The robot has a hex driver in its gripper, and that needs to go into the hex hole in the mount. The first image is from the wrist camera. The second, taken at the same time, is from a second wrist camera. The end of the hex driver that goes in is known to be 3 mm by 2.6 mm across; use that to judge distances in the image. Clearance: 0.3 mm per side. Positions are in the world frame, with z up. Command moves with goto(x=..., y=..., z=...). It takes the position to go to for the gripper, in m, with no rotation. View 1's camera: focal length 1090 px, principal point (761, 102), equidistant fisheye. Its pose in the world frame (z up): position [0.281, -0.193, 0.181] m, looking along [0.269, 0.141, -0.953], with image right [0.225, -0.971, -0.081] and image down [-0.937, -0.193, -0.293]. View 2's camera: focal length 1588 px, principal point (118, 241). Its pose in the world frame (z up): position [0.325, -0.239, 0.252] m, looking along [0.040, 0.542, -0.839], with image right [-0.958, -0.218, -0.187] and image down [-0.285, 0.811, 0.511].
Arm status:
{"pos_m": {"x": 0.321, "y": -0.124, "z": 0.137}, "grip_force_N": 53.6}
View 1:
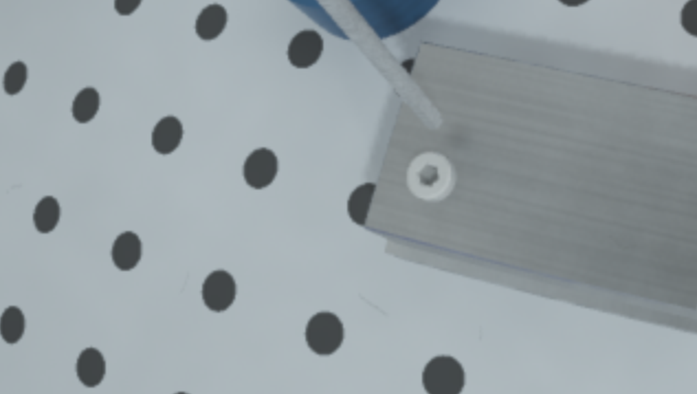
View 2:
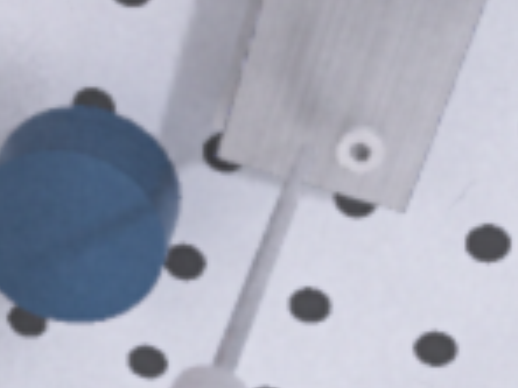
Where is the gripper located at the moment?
{"x": 0.321, "y": -0.124, "z": 0.137}
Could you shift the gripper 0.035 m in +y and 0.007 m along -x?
goto(x=0.314, y=-0.089, z=0.137)
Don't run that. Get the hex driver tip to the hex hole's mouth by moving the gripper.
goto(x=0.313, y=-0.124, z=0.134)
